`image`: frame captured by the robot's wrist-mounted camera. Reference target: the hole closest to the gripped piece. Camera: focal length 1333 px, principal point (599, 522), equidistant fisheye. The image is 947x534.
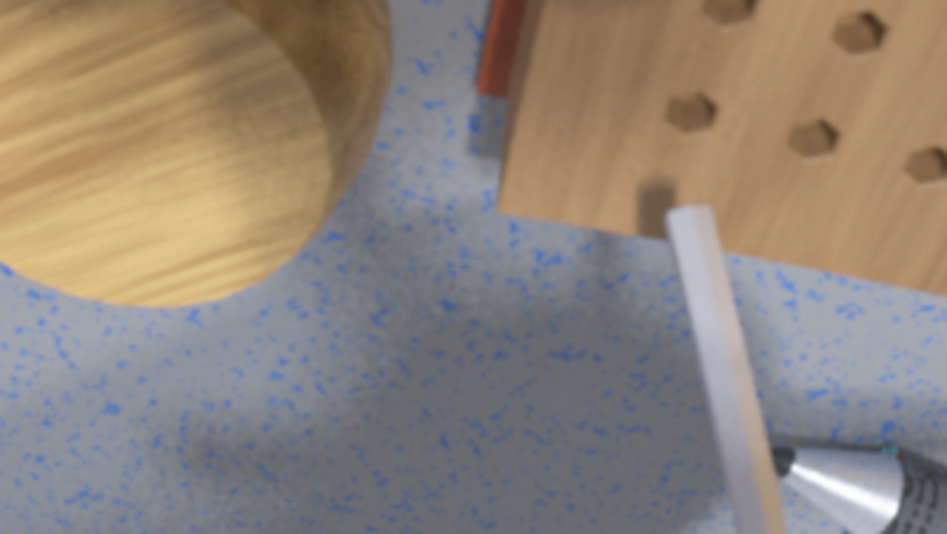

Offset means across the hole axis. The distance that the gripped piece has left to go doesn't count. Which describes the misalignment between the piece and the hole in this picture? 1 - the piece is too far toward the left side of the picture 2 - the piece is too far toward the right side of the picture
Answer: 1

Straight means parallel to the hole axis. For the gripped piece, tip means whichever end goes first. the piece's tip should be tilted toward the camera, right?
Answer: no

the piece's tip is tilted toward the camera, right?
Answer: yes

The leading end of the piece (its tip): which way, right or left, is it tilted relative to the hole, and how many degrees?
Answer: Left, 11°

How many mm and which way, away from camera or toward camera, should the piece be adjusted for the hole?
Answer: 3 mm toward the camera.

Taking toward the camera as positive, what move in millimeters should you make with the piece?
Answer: 3 mm

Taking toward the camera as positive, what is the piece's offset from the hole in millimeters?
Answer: -3 mm

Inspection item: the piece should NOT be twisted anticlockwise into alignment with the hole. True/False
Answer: True
